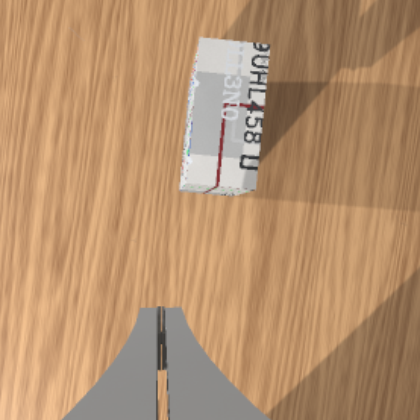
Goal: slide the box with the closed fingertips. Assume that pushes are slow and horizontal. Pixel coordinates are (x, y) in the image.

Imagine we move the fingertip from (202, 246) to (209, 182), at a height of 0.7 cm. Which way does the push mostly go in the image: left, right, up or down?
up

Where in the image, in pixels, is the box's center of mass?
(218, 128)

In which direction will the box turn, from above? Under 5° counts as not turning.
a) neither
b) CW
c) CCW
a
